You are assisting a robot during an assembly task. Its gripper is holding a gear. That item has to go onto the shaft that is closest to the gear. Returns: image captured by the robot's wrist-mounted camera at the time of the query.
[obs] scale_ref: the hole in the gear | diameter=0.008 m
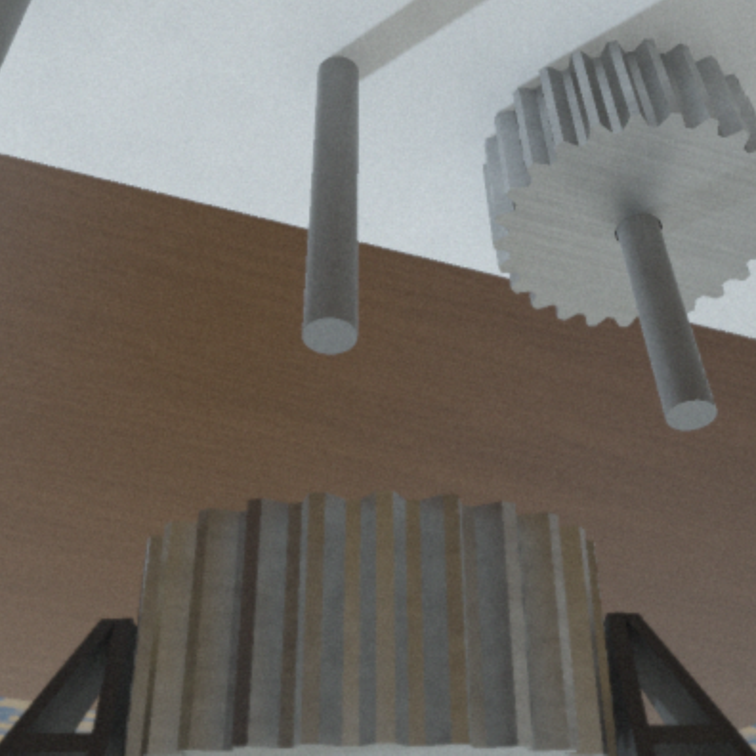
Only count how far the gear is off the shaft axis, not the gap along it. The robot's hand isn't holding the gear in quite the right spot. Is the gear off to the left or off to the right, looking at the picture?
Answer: It's off to the right.
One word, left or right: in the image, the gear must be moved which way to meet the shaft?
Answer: left
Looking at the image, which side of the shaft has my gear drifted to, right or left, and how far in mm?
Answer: Right, 5.2 mm
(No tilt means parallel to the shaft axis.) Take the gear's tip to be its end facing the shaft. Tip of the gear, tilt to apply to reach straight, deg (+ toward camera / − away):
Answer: -15°
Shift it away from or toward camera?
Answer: Toward
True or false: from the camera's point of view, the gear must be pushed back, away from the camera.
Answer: False
